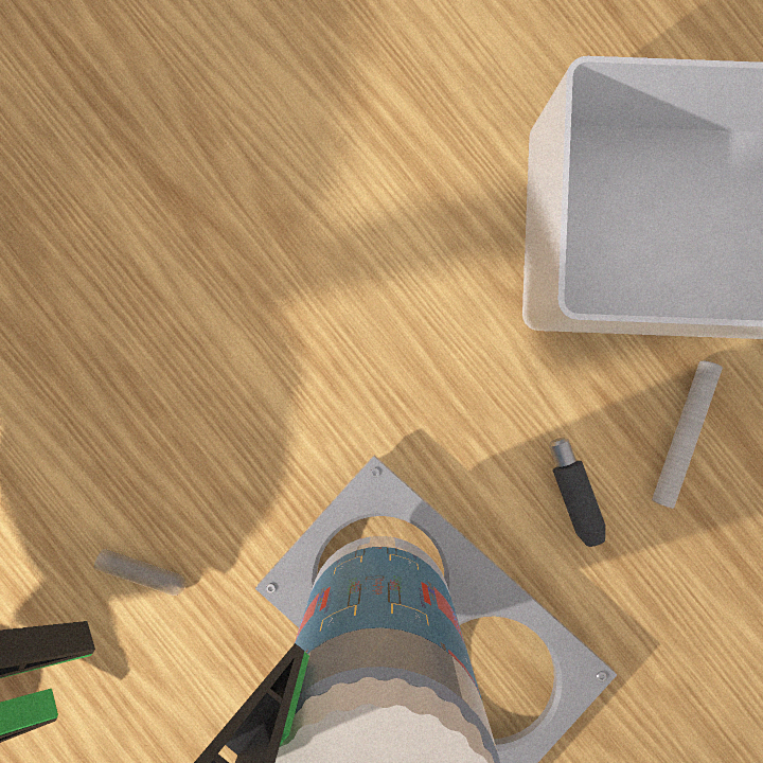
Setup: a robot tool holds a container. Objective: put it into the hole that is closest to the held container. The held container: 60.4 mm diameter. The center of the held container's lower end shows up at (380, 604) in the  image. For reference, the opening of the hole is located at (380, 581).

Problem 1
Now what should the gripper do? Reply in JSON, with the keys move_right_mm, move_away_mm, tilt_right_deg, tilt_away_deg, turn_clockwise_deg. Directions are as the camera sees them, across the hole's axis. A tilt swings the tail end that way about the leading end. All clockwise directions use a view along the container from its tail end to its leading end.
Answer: {"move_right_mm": 0.0, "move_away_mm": 0.4, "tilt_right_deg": 0, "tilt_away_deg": 0, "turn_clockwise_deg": 0}
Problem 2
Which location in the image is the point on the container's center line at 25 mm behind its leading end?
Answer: (379, 627)
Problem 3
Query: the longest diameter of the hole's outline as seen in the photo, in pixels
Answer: 129
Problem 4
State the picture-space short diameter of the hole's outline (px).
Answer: 128
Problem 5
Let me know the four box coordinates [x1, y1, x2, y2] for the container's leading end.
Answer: [315, 539, 444, 668]
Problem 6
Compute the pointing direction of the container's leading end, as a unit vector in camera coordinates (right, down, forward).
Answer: [0.00, 0.00, 1.00]
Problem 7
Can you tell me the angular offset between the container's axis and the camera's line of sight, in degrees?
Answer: 20
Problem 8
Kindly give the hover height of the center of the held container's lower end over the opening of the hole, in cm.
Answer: 3.07
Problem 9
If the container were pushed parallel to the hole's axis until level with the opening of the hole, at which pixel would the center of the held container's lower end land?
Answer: (380, 580)
